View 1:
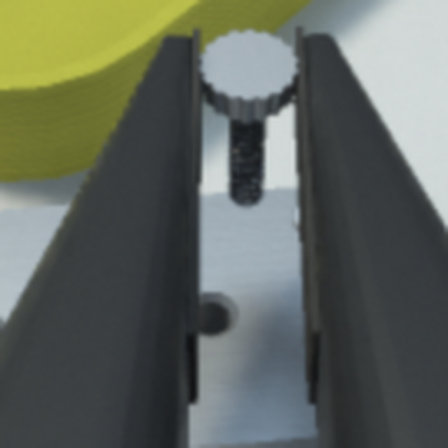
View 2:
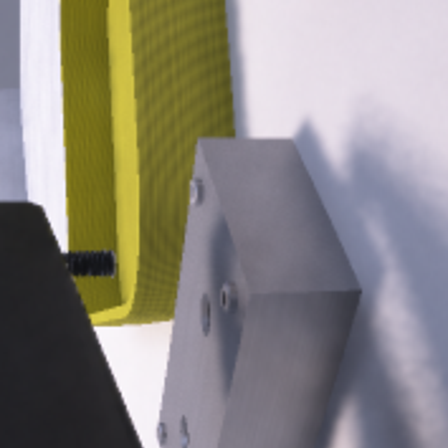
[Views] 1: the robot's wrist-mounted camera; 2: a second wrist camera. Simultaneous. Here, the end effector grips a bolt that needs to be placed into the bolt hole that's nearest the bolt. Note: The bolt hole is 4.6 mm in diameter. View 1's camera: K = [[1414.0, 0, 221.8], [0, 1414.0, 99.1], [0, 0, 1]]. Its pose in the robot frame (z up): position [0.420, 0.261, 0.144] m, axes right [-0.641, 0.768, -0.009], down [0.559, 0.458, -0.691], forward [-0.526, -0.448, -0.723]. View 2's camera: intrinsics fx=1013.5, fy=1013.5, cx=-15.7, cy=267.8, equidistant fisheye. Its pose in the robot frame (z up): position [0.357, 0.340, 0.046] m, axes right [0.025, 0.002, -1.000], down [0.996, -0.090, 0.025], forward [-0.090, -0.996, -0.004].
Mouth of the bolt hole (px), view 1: (210, 314)
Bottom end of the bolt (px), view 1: (246, 194)
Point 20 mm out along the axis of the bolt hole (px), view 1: (207, 198)
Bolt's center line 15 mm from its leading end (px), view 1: (248, 98)
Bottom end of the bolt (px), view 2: (113, 263)
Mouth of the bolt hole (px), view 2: (205, 314)
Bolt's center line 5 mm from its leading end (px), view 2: (78, 264)
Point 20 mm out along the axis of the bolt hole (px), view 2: (63, 318)
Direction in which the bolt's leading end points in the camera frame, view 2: [1.00, -0.02, 0.01]
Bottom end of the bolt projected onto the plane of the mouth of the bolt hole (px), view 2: (201, 261)
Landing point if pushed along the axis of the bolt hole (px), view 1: (245, 265)
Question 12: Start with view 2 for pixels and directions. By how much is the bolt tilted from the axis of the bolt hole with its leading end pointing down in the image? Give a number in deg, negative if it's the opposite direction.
0
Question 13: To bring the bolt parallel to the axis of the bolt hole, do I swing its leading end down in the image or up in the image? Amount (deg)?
0°
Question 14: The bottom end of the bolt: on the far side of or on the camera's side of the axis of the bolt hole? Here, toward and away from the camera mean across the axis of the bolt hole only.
Far side
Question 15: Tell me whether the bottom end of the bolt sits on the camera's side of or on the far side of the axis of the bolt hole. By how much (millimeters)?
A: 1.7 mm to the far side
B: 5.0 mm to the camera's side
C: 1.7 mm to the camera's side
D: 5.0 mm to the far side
A
